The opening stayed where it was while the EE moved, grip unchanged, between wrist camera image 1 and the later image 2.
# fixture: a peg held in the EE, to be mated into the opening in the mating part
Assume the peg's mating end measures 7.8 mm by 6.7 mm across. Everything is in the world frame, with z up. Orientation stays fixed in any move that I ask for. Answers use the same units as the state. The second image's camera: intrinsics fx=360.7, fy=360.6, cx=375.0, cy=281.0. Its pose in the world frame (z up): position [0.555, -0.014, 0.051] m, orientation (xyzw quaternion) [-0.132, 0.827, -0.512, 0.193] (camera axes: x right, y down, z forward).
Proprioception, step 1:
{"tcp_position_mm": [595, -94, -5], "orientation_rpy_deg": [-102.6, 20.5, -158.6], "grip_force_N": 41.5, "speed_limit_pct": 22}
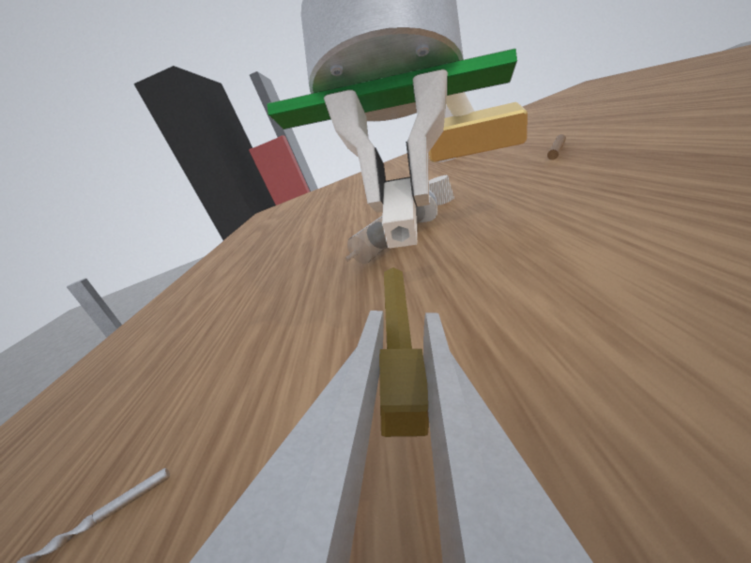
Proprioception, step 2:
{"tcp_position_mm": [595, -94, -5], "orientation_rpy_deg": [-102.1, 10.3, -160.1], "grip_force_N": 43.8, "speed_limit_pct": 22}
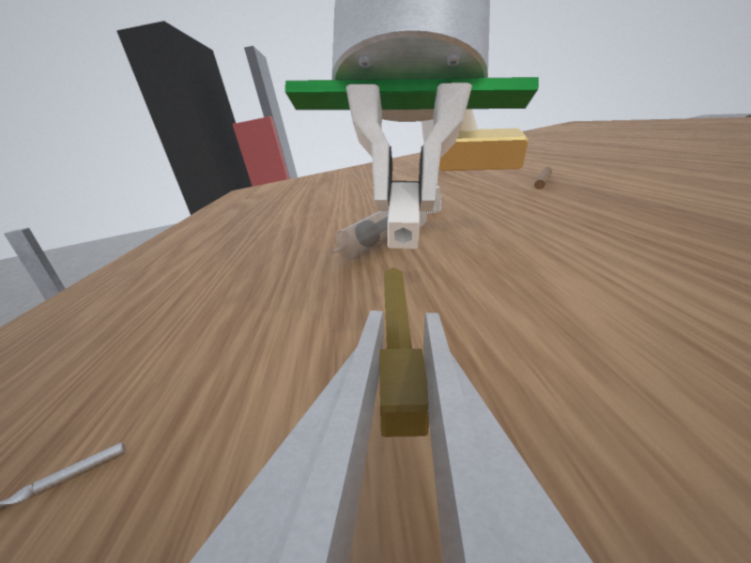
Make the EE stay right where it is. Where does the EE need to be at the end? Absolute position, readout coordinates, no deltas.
[595, -94, -5]
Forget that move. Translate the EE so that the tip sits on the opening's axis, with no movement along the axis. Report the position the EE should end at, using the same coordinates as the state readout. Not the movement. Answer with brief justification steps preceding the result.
Now at [595, -94, -5]
Move by [-3, 0, 2]
x: 595 - 3 = 592
y: -94 + 0 = -94
z: -5 + 2 = -3
Final answer: [592, -94, -3]
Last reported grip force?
43.8 N
